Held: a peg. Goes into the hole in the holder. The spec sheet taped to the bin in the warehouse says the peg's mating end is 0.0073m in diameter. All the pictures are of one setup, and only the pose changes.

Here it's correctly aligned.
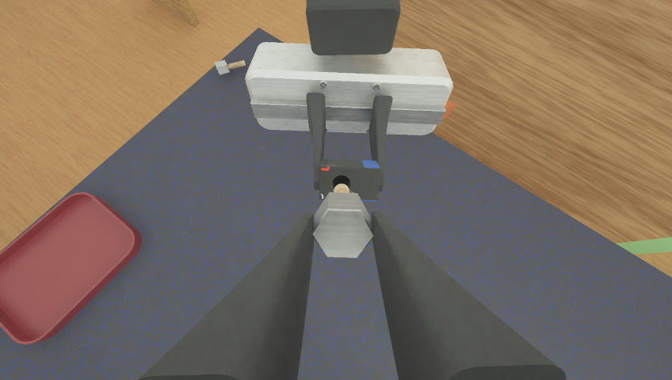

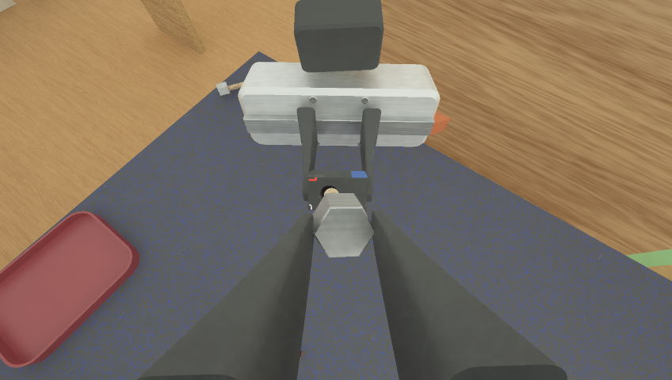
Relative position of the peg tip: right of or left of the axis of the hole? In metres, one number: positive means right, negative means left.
0.0011

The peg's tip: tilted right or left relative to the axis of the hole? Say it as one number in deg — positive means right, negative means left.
-8

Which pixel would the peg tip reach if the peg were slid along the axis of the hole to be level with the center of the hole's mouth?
[332, 190]

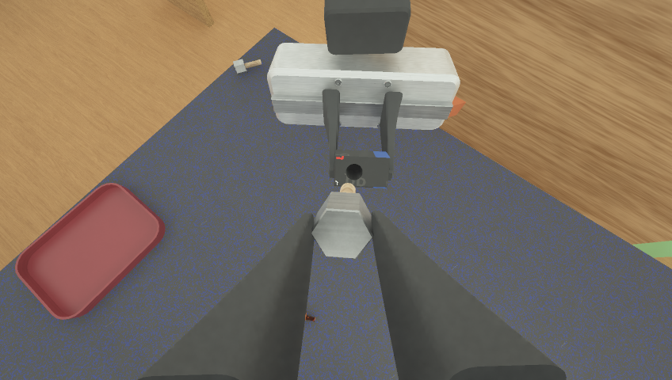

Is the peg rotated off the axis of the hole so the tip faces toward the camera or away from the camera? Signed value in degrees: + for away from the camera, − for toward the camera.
0

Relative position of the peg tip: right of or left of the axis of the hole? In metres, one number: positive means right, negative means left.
-0.0035

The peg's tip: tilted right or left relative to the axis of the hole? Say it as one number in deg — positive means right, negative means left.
3

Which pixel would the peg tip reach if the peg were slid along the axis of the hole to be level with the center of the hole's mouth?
[348, 175]

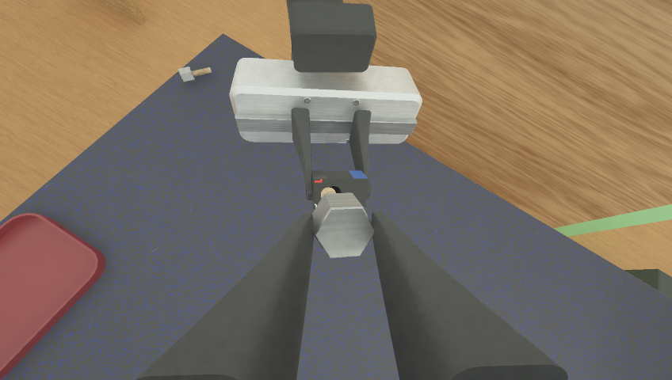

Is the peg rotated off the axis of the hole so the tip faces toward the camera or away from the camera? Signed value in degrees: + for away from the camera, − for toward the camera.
2

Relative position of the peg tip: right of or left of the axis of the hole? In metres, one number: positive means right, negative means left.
-0.0025

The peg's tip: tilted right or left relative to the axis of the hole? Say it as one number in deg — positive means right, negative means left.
-2

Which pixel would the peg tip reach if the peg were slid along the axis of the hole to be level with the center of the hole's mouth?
[324, 182]

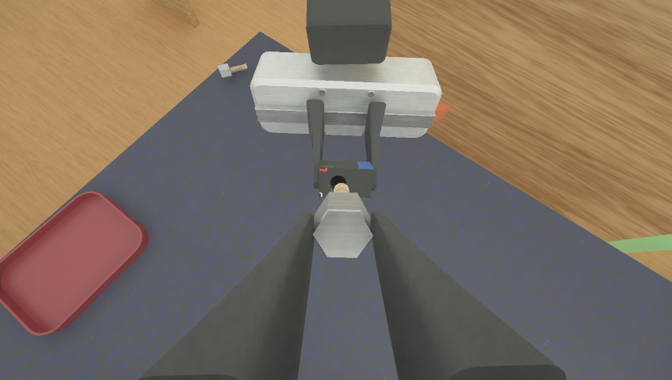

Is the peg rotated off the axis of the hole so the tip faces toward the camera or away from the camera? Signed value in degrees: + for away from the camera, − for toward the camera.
0

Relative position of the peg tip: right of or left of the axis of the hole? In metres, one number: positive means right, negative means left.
0.0016

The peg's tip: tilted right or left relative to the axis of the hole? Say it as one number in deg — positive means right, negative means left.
0

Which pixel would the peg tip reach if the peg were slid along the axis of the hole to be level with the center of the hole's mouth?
[340, 176]

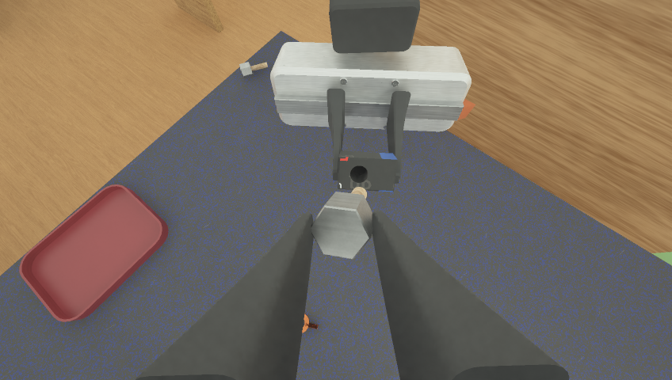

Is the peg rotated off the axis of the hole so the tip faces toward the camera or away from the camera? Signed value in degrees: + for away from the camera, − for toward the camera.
2

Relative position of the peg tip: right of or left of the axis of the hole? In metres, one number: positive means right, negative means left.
-0.0003

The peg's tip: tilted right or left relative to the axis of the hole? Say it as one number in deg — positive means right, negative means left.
10

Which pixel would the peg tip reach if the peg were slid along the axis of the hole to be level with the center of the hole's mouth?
[358, 182]

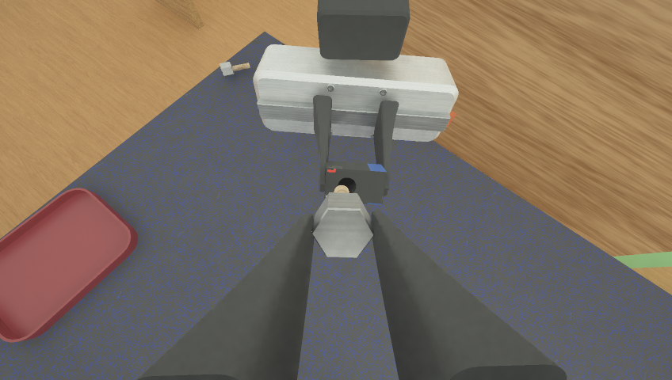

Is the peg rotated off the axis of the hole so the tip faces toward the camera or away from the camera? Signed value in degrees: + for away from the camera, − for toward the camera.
0

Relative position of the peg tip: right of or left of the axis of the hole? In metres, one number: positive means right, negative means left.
-0.0029

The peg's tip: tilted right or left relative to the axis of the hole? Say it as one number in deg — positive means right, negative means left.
0

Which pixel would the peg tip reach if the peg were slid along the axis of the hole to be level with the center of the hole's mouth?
[341, 186]

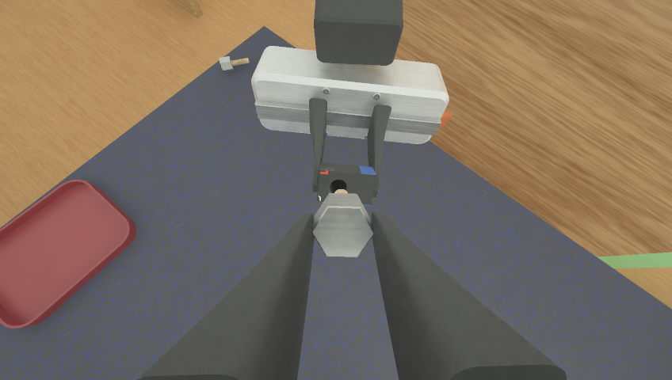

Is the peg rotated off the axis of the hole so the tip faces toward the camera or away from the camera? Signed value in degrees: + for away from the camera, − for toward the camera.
5

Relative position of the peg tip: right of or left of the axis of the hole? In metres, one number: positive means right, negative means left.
0.0013

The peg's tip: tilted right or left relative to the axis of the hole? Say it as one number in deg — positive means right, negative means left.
0

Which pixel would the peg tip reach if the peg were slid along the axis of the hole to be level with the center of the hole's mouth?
[340, 185]
